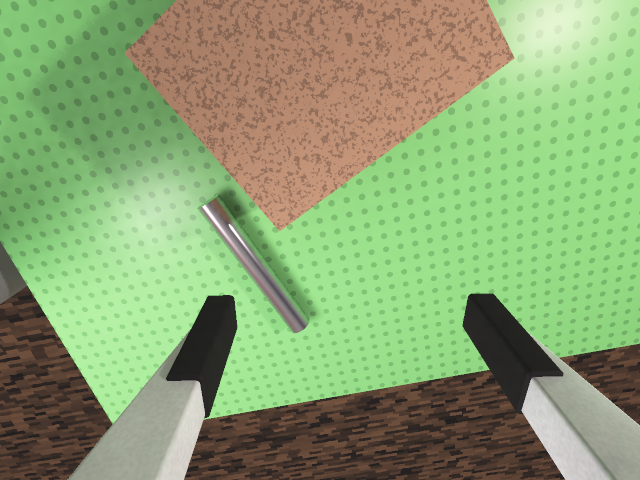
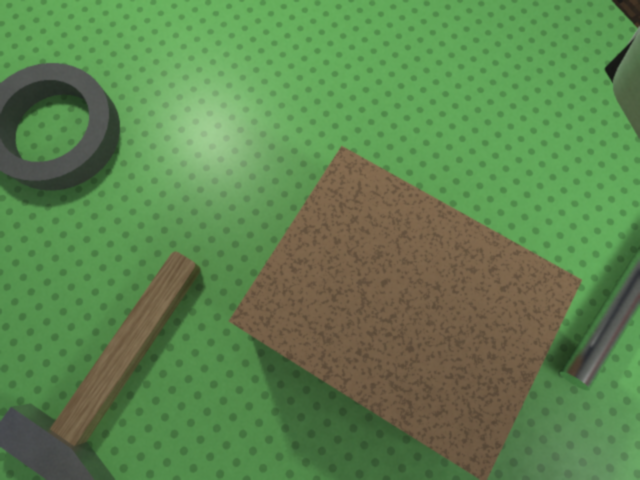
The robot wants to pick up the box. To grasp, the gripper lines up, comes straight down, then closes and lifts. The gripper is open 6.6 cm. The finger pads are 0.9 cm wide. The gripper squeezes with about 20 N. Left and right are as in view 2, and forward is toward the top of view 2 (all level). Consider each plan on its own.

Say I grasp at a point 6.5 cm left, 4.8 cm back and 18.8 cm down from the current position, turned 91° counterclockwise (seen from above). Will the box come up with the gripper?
No.

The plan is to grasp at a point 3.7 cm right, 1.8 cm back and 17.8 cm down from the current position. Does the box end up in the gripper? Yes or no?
No

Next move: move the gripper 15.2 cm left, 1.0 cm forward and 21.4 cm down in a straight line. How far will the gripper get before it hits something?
About 17.9 cm

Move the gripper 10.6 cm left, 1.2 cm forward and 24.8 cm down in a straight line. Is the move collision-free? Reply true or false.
false

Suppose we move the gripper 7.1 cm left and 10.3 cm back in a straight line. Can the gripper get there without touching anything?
Yes.

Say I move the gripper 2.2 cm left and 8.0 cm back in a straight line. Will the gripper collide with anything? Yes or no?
No

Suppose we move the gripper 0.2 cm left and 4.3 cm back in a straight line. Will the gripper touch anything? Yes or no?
No
